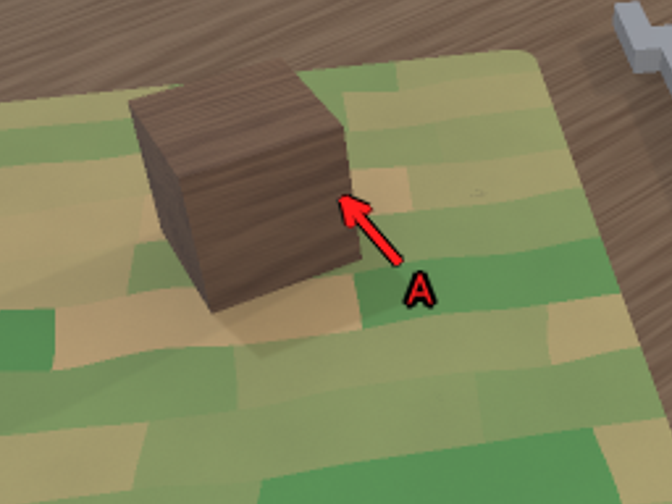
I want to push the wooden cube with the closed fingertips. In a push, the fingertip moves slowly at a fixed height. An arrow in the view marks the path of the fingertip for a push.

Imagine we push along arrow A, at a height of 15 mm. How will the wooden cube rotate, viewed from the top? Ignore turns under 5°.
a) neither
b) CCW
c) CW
b
